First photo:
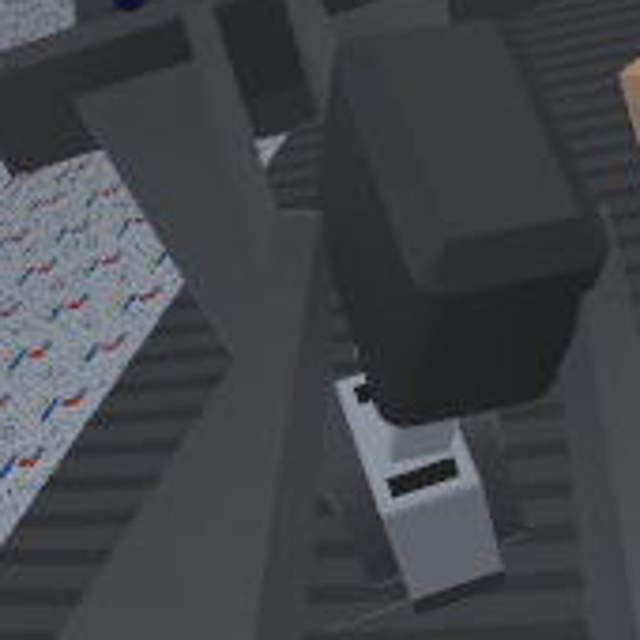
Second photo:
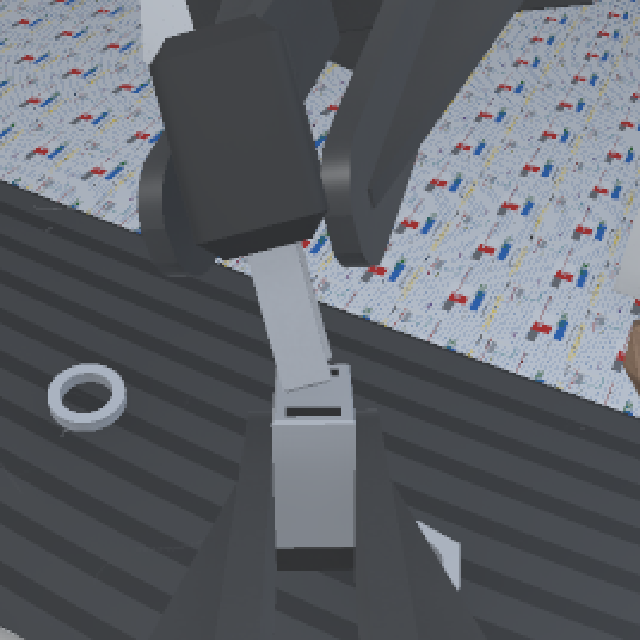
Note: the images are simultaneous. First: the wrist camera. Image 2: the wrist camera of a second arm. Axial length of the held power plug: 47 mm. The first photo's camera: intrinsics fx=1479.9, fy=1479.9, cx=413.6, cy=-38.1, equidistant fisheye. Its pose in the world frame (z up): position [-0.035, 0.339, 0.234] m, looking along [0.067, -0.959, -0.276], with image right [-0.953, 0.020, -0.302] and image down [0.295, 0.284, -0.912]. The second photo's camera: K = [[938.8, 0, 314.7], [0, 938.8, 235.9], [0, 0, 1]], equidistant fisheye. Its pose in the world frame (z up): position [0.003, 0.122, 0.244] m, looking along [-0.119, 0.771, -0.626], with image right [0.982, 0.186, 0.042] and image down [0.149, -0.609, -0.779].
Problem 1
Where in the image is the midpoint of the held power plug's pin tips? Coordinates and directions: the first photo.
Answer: (399, 400)

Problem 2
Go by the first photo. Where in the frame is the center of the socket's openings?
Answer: (405, 430)

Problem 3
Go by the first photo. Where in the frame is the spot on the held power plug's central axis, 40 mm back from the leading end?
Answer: (460, 174)

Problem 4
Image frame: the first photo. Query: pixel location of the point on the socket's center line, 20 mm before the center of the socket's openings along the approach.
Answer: (372, 318)

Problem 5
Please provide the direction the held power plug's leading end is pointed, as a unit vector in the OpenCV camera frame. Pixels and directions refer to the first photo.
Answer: [-0.13, 0.70, 0.70]

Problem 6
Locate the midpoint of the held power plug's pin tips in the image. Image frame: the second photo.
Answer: (309, 374)

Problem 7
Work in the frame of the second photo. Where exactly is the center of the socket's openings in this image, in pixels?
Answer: (313, 391)

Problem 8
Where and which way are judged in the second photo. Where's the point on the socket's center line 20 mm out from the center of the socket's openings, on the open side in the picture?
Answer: (311, 252)

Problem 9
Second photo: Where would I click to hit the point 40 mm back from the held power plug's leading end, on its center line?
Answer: (232, 85)

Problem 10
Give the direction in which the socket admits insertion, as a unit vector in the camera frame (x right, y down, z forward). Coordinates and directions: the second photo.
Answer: [0.01, 0.96, 0.27]

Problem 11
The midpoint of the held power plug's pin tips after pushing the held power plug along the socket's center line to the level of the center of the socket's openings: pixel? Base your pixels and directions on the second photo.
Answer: (309, 396)

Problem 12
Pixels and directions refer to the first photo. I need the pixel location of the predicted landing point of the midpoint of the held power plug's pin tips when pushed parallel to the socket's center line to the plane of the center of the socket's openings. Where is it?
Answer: (404, 416)

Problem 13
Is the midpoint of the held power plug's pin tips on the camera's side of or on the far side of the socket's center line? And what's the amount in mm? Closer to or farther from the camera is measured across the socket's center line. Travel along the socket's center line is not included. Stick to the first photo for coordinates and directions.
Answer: far side, 1.7 mm

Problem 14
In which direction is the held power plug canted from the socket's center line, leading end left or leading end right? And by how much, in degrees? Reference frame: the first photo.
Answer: left, 15 deg

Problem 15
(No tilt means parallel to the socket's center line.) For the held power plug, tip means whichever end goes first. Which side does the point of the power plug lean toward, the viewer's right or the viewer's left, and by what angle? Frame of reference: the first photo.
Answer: The viewer's left, 15°

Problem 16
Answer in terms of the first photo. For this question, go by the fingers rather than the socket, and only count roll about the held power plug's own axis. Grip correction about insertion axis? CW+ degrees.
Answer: +17°

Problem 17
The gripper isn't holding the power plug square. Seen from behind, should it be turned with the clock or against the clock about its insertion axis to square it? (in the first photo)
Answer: It should be turned with the clock.

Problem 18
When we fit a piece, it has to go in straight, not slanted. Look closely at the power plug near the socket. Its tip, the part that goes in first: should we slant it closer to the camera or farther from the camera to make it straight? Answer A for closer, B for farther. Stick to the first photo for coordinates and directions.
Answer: A

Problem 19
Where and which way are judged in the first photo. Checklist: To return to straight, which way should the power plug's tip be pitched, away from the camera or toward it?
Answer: The tip should be pitched 10° toward the camera.

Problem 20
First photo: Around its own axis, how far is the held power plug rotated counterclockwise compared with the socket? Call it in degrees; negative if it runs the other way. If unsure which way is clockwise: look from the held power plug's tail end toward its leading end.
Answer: 0
